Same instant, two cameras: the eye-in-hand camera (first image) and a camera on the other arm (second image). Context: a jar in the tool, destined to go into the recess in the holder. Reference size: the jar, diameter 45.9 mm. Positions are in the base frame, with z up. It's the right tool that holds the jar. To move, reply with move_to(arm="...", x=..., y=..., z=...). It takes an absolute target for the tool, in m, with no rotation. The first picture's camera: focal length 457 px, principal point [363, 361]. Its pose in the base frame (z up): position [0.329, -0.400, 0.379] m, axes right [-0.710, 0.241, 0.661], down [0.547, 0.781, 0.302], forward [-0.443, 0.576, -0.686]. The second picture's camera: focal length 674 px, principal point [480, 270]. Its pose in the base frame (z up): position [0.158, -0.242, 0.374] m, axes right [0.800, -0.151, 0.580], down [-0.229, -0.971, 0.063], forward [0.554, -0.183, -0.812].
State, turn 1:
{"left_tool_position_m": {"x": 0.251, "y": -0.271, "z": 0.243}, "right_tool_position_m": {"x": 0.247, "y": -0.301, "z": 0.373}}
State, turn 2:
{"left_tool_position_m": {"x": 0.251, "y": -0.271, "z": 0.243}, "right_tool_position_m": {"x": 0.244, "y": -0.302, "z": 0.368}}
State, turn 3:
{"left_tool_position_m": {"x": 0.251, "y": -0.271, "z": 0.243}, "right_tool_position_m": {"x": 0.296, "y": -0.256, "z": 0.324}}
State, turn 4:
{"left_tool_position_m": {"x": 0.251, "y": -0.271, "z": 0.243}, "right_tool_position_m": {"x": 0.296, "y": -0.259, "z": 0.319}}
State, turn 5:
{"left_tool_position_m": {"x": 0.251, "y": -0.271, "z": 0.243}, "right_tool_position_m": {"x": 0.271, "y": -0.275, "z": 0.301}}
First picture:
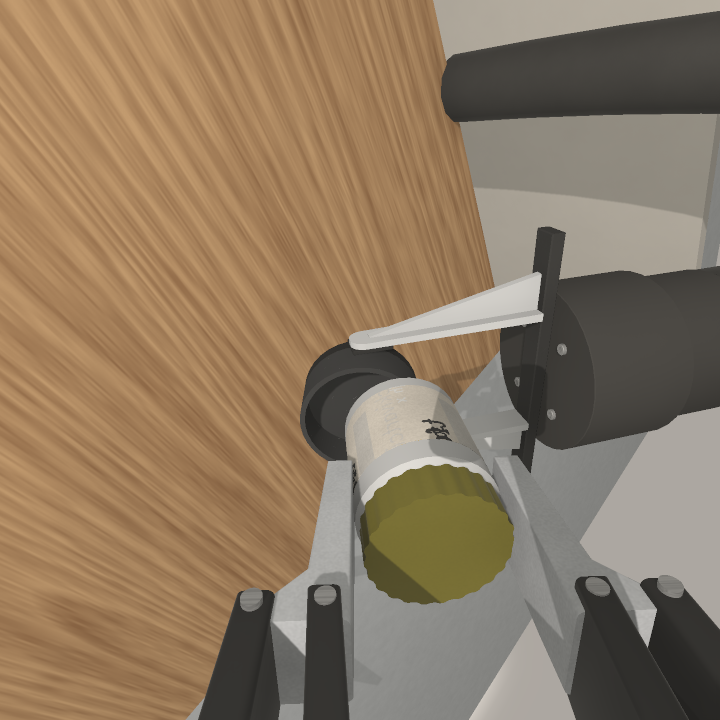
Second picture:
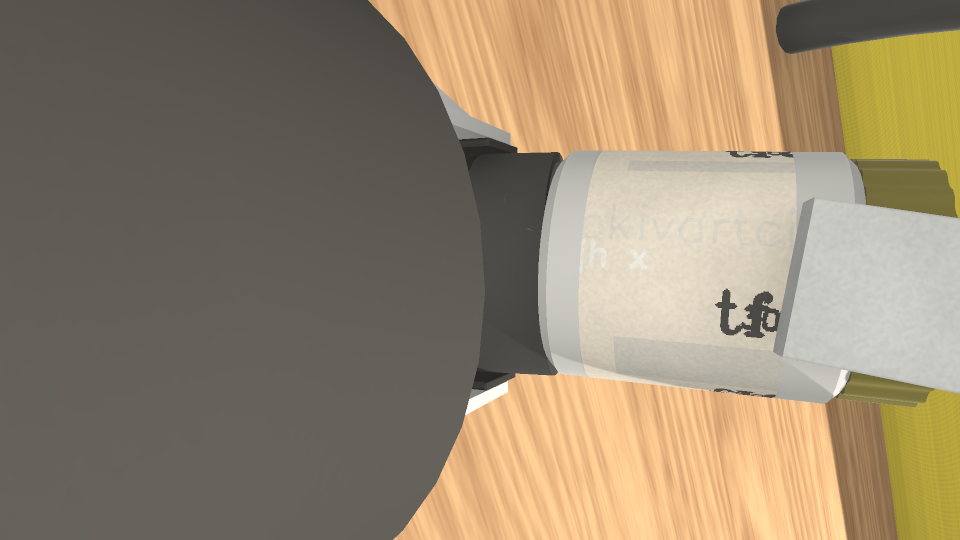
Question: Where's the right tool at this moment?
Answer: {"x": 0.271, "y": -0.275, "z": 0.301}
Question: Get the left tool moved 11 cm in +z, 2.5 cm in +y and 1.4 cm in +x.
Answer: move_to(arm="left", x=0.265, y=-0.246, z=0.353)
